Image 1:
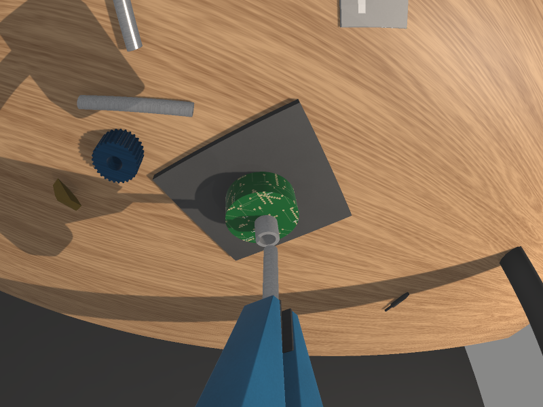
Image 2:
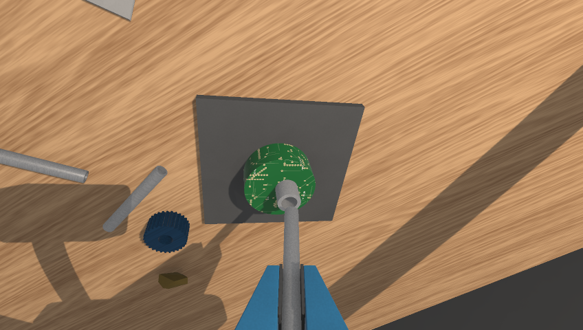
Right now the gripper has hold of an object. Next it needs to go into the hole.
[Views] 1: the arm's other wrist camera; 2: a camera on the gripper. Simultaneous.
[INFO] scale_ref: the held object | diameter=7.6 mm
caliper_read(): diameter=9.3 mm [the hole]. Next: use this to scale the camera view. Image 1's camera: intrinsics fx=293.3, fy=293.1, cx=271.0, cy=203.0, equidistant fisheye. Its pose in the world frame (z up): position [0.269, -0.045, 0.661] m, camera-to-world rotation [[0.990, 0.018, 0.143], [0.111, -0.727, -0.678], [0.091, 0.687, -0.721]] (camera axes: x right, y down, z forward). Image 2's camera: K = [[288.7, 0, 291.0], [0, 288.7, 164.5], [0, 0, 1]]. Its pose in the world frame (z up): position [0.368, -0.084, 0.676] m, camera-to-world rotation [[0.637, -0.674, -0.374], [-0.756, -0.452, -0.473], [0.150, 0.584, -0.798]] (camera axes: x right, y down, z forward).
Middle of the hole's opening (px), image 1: (267, 239)
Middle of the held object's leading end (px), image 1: (270, 250)
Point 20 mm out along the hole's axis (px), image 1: (270, 269)
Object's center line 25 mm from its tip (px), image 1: (270, 286)
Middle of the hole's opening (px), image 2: (289, 203)
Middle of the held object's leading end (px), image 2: (291, 211)
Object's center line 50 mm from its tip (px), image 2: (291, 300)
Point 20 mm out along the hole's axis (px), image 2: (294, 229)
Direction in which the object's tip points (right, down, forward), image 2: [0.00, -0.60, 0.80]
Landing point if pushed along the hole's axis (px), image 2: (289, 201)
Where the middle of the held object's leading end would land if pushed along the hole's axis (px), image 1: (269, 238)

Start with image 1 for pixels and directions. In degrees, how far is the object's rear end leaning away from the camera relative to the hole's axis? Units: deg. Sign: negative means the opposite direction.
-7

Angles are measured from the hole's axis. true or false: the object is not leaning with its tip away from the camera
false

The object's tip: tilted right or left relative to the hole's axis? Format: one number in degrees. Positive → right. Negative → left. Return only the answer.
5

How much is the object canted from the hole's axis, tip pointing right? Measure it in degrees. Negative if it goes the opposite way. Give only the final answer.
5
